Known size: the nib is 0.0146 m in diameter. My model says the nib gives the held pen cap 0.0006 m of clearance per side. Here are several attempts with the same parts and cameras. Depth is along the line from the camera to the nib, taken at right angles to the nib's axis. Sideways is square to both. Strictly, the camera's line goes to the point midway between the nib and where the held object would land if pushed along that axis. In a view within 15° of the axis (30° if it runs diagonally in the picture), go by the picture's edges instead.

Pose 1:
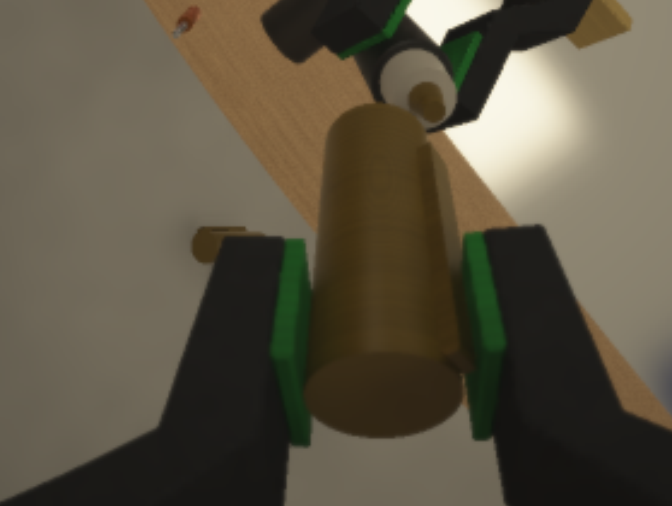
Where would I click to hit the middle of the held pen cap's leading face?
[376, 146]

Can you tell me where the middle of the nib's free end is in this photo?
[434, 112]

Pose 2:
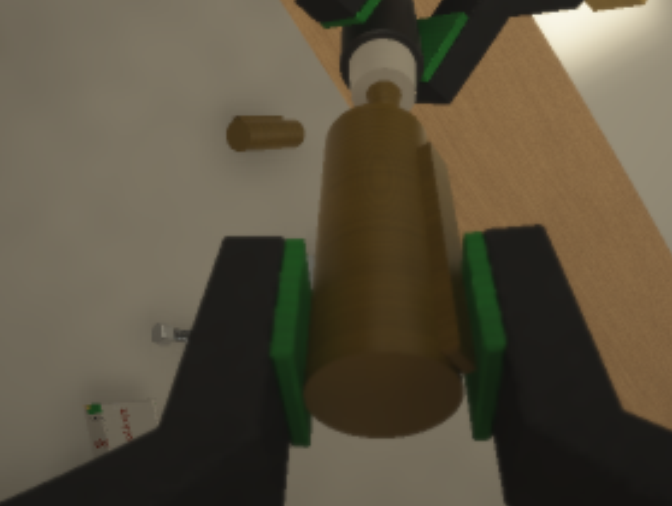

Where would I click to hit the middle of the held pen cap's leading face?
[376, 146]

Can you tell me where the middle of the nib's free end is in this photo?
[385, 116]

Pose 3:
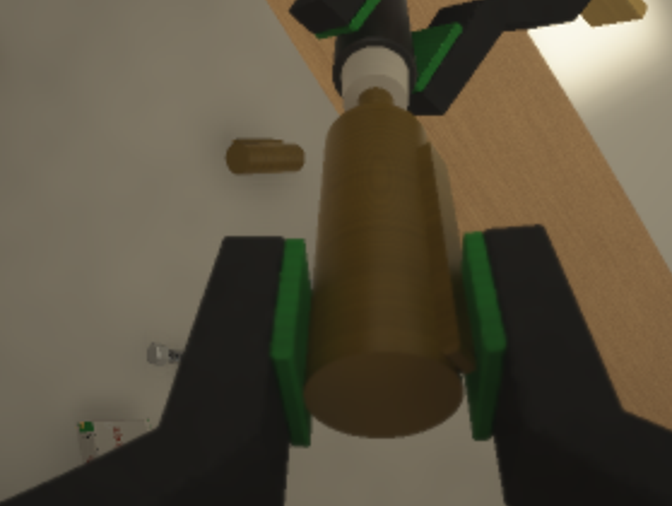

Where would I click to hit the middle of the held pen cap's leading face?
[376, 146]

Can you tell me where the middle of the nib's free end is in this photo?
[376, 122]

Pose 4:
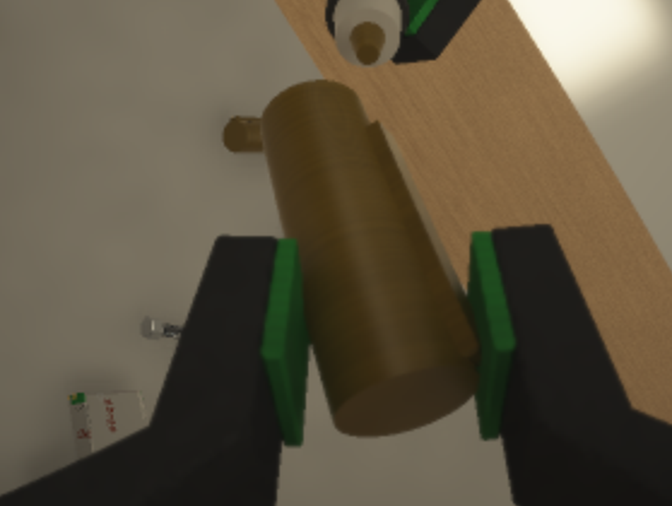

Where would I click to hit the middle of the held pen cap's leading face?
[312, 121]

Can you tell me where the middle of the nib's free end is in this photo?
[367, 54]

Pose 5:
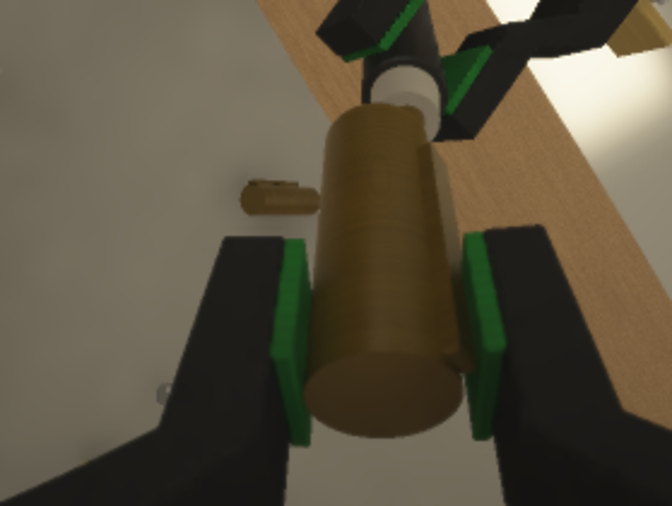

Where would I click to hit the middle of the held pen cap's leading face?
[376, 146]

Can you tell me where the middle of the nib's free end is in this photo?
[408, 140]

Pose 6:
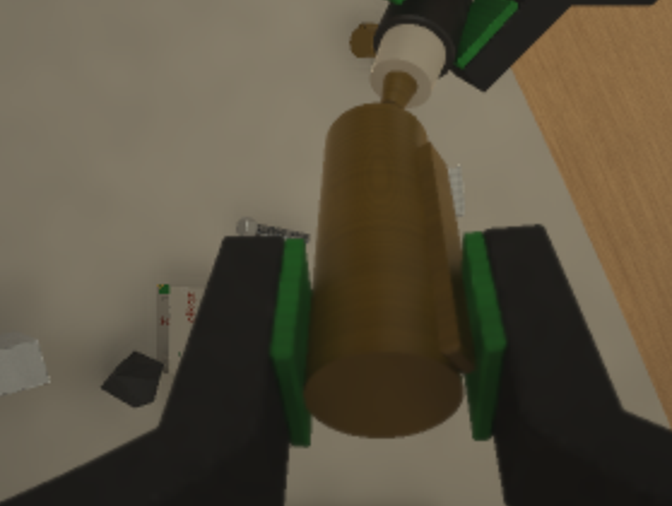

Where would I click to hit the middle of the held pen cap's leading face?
[376, 146]

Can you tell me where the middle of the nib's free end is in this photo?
[391, 108]

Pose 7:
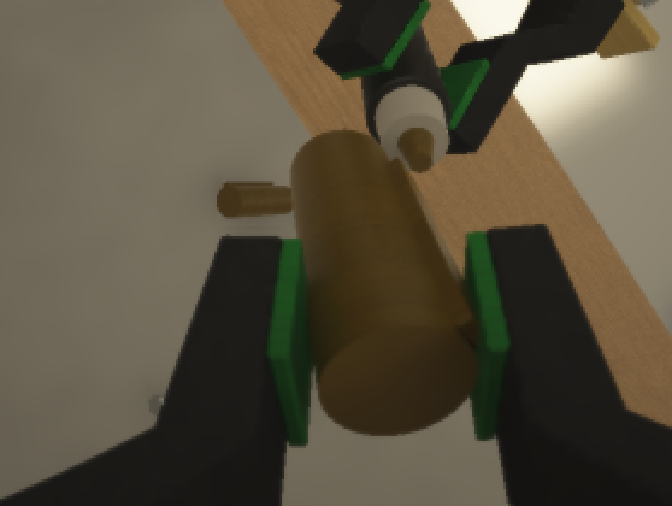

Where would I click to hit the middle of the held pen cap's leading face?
[340, 174]

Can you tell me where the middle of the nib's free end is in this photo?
[420, 163]

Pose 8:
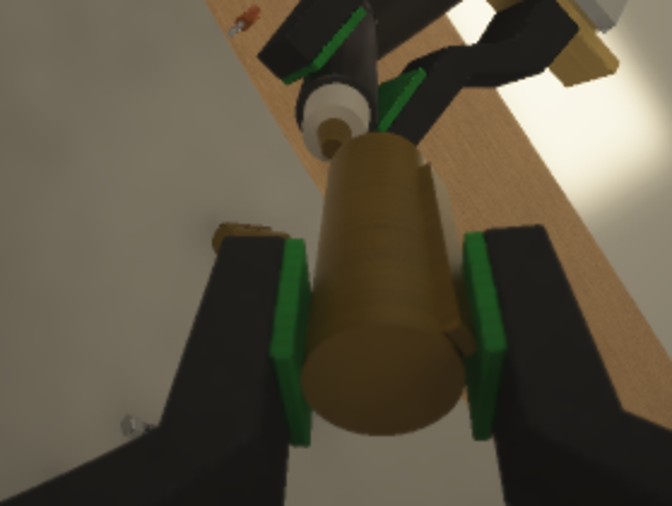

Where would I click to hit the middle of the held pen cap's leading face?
[378, 177]

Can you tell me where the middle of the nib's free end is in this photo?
[332, 149]
